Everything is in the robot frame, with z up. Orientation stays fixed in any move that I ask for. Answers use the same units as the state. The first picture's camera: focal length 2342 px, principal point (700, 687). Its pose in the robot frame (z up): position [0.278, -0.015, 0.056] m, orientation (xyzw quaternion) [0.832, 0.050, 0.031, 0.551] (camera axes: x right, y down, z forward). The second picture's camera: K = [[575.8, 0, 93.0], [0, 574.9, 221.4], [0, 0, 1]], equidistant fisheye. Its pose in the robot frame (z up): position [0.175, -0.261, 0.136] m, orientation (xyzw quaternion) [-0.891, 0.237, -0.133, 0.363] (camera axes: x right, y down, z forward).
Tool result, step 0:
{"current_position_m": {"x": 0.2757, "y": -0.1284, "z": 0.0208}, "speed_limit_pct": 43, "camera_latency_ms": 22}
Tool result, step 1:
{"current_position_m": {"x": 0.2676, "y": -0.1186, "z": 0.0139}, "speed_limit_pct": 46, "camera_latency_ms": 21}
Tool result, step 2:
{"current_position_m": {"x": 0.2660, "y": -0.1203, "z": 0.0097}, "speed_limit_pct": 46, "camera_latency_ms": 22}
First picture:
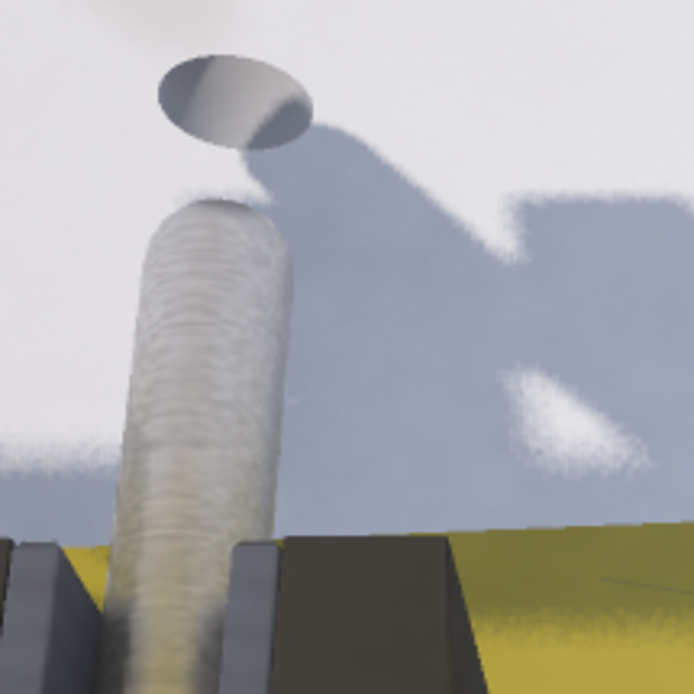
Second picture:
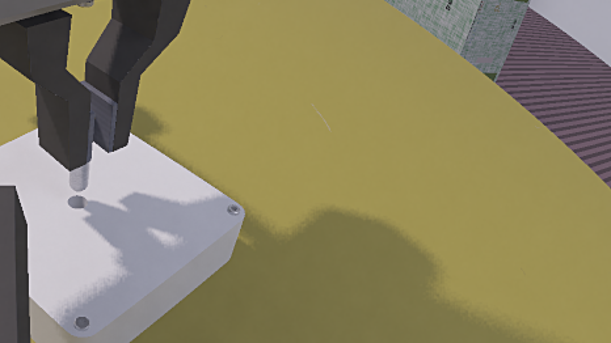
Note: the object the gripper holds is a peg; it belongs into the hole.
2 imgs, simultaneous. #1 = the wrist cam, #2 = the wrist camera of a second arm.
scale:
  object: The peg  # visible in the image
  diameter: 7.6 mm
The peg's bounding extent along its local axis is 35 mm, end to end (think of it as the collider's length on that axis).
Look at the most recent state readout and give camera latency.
22 ms

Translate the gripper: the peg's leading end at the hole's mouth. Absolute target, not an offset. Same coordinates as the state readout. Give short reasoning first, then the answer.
Now at {"x": 0.2660, "y": -0.1203, "z": 0.0097}
Move by {"x": 0.0000, "y": -0.0001, "z": -0.0069}
x: 0.2660 + 0.0000 = 0.2660
y: -0.1203 - 0.0001 = -0.1204
z: 0.0097 - 0.0069 = 0.0028
Answer: {"x": 0.2660, "y": -0.1204, "z": 0.0028}

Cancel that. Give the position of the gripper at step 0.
{"x": 0.2757, "y": -0.1284, "z": 0.0208}

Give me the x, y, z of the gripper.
{"x": 0.2660, "y": -0.1203, "z": 0.0097}
